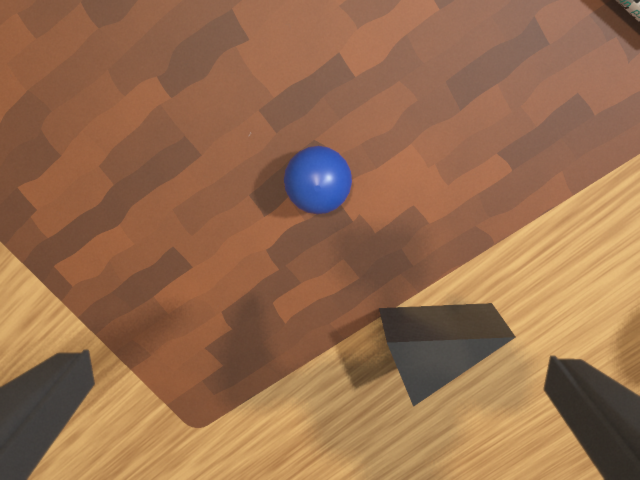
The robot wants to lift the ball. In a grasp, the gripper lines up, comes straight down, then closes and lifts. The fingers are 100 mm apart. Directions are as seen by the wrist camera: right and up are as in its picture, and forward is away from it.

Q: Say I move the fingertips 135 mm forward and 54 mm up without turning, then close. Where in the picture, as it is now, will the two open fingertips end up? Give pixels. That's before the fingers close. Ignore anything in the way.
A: (218, 186) and (420, 188)

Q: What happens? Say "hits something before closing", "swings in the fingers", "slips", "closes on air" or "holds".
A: holds

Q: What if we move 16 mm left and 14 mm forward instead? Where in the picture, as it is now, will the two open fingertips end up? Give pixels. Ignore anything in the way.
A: (54, 352) and (456, 357)

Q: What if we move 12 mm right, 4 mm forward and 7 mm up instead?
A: (152, 333) and (589, 339)
